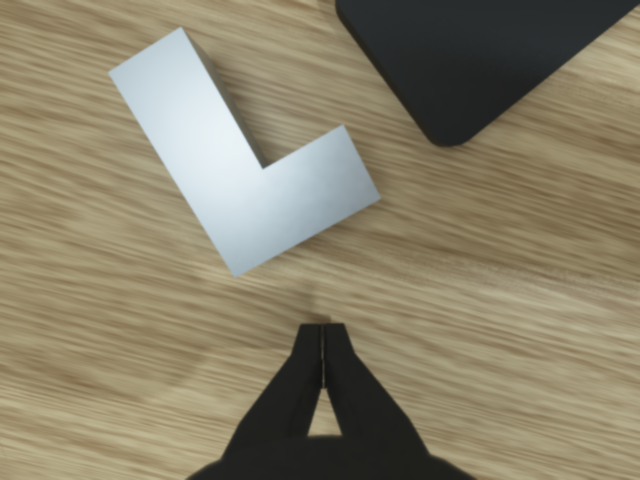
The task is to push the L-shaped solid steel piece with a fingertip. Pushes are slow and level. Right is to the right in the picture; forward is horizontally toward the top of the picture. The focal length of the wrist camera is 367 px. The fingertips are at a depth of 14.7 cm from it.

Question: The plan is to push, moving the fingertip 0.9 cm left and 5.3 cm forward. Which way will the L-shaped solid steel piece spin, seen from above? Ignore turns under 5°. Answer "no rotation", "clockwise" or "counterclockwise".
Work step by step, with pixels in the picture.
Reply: The push goes from (322, 341) to (298, 208).
In the picture, it goes mostly up.
The center of mass is at (249, 167).
The push's line passes right of the center of mass.
Pushing up, right of the center of mass, turns it counterclockwise.
Answer: counterclockwise
